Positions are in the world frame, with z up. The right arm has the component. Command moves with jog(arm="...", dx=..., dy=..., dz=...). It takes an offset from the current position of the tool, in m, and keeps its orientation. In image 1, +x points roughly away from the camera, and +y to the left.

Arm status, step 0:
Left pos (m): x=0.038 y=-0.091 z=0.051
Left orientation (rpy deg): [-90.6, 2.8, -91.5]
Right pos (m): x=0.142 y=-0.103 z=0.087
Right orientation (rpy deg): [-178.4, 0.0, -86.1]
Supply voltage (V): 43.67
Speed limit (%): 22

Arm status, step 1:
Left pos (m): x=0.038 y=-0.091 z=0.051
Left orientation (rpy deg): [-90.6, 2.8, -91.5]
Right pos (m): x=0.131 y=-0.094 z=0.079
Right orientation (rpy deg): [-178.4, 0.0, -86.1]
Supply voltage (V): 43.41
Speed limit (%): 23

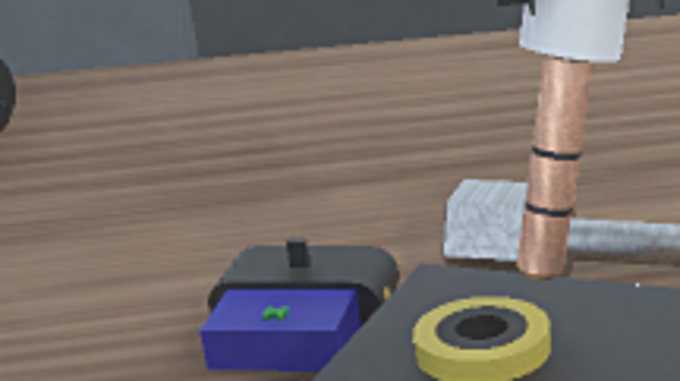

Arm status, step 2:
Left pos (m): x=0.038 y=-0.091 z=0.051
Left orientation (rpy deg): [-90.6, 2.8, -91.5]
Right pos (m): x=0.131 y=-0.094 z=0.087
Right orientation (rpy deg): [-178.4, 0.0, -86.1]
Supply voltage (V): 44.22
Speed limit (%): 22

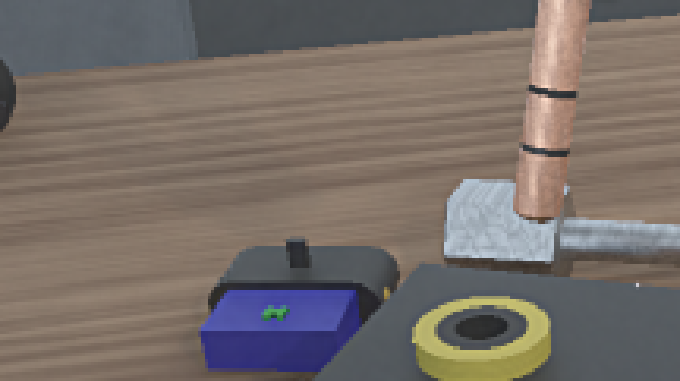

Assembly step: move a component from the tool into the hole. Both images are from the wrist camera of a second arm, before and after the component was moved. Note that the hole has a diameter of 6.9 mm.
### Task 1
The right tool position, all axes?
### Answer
x=0.131 y=-0.094 z=0.087
